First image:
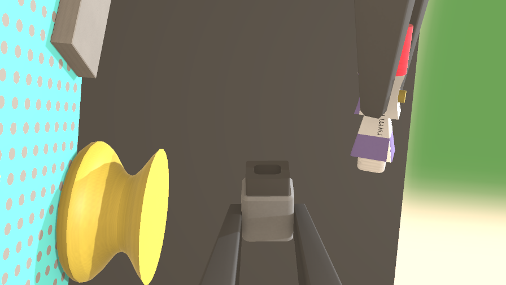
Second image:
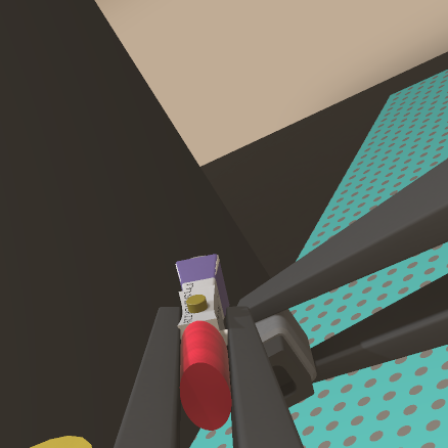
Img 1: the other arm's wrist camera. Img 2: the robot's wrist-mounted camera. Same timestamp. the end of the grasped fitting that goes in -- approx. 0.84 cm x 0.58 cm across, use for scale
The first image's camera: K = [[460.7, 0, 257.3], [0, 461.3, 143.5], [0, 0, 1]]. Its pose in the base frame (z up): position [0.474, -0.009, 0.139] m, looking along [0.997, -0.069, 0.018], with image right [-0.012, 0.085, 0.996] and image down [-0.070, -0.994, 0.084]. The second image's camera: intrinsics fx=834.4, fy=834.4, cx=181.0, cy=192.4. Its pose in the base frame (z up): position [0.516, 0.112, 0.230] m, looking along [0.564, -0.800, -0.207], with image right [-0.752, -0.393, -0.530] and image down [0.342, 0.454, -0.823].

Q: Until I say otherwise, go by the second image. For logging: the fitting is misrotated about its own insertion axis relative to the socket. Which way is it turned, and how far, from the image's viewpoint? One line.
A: clockwise 21 degrees
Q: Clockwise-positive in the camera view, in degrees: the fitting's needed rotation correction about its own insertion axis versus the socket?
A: -21°
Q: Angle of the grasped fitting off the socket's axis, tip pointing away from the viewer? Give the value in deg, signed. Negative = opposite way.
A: 0
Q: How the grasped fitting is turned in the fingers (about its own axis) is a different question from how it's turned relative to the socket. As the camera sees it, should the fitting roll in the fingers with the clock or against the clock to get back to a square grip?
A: with the clock
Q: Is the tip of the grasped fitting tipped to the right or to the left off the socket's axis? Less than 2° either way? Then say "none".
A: none
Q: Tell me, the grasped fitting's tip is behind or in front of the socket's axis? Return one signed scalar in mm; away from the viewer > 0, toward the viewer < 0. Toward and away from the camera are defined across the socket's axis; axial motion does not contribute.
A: -29.5
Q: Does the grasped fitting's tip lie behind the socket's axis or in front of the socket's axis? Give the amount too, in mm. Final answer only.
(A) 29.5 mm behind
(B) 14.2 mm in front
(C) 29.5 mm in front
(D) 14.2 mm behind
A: C
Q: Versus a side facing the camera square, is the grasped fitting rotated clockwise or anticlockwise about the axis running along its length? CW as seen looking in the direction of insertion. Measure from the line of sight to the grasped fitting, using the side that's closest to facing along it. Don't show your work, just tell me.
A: anticlockwise
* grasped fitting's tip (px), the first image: x=371, y=167
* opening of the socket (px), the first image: x=267, y=169
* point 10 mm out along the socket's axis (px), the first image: x=267, y=141
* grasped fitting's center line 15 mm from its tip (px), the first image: x=376, y=124
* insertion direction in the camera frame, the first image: [0.01, 0.89, 0.46]
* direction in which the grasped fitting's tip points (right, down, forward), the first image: [0.01, 0.89, 0.46]
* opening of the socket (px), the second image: x=278, y=383
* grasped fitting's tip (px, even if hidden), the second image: x=202, y=273
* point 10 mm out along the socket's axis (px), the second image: x=283, y=409
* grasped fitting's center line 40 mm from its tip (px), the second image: x=205, y=380
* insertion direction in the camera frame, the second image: [0.01, -0.36, 0.93]
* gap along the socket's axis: 0.9 mm
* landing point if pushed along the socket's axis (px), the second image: x=202, y=271
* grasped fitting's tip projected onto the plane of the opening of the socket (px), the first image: x=370, y=169
